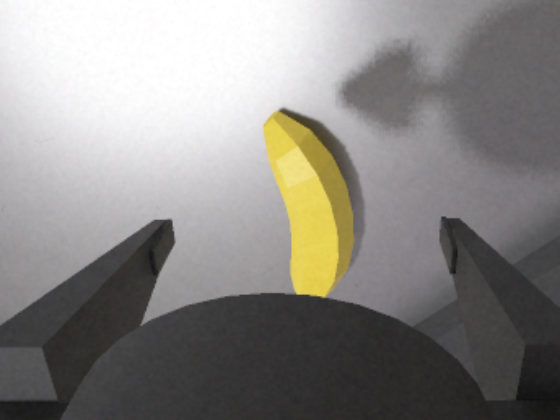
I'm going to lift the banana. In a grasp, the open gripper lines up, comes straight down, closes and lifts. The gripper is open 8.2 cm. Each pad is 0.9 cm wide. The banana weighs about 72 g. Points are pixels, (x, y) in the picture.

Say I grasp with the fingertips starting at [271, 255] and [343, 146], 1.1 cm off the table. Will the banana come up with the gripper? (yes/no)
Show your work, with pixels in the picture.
Way in: clear.
The fingers overlap it by 2.0 cm from their tips.
Width at the pads: 5.6 cm
Once gripped, the pads press on it about 15° from head-on.
Weight: about 72 g
Center of mass: [313, 217], 1.1 cm horizontally from the middle of where it's gripped
The pads can hold that.
Answer: yes
